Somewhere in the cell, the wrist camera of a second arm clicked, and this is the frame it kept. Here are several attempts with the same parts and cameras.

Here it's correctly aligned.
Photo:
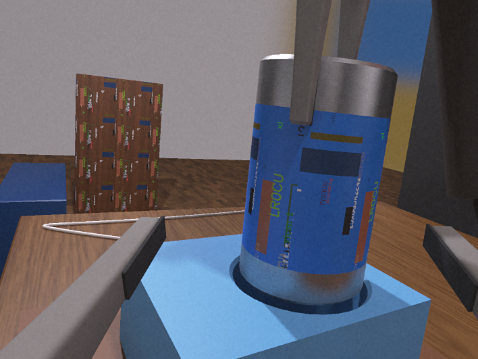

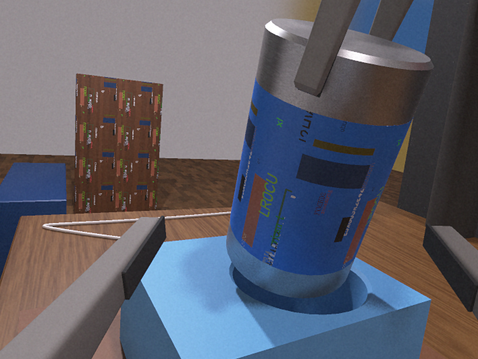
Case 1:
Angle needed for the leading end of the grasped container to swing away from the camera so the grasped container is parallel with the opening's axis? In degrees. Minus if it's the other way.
-18
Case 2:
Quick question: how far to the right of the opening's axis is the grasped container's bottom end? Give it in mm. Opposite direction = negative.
-8.0
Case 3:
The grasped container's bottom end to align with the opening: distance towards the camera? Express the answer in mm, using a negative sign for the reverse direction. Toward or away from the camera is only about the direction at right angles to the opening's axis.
-2.5
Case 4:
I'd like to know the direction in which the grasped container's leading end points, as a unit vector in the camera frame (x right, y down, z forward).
[-0.20, 0.85, 0.48]

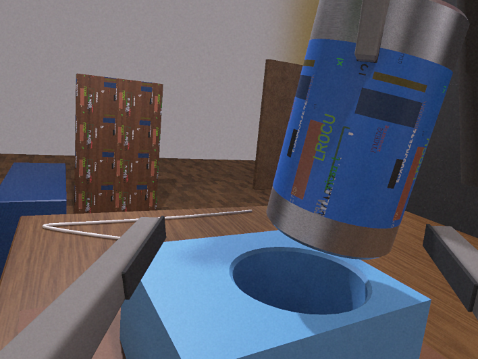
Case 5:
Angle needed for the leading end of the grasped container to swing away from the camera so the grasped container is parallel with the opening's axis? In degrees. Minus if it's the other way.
-2
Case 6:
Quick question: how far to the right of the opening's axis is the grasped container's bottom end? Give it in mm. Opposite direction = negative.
+10.7
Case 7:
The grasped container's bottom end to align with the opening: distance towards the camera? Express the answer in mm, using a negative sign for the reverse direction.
-0.6
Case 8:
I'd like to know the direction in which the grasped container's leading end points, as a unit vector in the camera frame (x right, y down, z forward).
[-0.24, 0.94, 0.24]

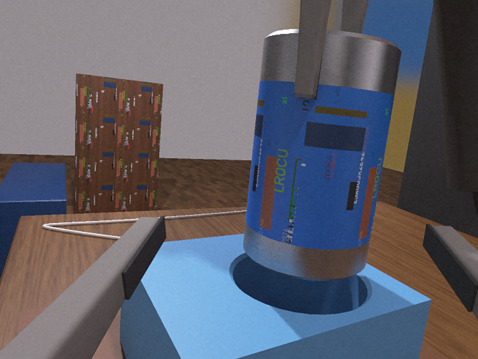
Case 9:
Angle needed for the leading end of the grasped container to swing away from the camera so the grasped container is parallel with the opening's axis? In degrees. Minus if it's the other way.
0
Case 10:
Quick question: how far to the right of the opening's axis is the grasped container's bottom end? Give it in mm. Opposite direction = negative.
+0.4
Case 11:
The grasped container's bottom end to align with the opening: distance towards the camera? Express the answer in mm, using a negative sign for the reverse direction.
+2.8
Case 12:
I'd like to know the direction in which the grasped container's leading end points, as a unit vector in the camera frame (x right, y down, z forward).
[-0.11, 0.98, 0.18]

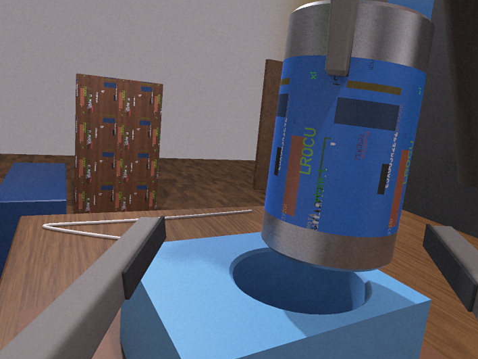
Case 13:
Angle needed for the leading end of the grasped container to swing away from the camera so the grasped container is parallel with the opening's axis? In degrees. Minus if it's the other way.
+2
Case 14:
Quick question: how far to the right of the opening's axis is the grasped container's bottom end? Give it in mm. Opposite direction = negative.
+10.6
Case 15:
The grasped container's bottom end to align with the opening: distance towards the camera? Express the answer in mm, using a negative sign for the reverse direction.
-6.5
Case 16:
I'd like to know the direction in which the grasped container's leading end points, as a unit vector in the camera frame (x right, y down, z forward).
[-0.13, 0.98, 0.14]

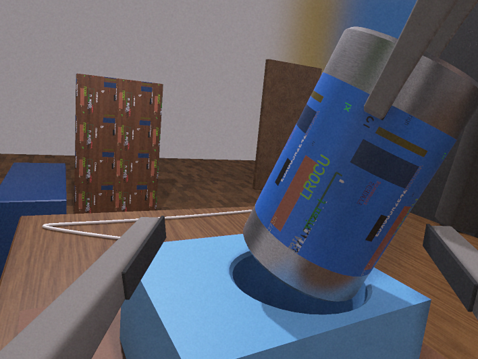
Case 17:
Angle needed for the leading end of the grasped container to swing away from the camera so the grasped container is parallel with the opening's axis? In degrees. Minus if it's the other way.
-4
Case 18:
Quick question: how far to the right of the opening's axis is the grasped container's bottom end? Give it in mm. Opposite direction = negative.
-1.6
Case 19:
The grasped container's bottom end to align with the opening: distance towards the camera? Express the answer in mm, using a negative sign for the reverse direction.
-5.5
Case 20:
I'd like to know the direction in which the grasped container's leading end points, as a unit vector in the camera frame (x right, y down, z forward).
[-0.44, 0.86, 0.27]

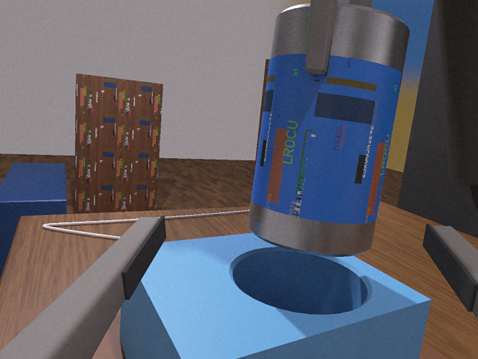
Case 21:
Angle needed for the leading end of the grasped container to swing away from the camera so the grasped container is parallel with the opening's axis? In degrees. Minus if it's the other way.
+4
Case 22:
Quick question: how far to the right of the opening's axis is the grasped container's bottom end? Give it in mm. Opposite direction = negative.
+1.7
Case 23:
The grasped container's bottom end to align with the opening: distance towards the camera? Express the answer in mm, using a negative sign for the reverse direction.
+3.0
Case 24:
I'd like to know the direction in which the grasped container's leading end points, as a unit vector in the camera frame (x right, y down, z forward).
[-0.14, 0.98, 0.12]

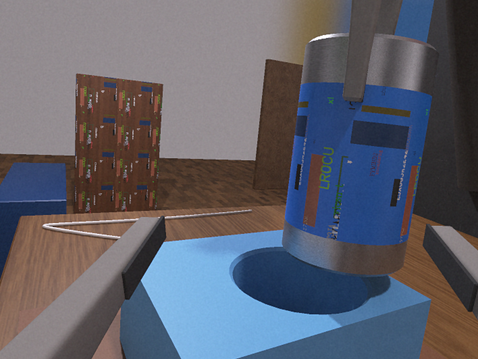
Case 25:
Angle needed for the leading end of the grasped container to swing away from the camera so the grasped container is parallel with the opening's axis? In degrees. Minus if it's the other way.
+3
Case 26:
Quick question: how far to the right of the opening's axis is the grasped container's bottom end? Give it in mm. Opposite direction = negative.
+19.9
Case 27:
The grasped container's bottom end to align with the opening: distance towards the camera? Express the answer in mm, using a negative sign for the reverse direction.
+10.2
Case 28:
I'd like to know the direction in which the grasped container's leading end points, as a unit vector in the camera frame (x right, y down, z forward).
[-0.11, 0.98, 0.14]
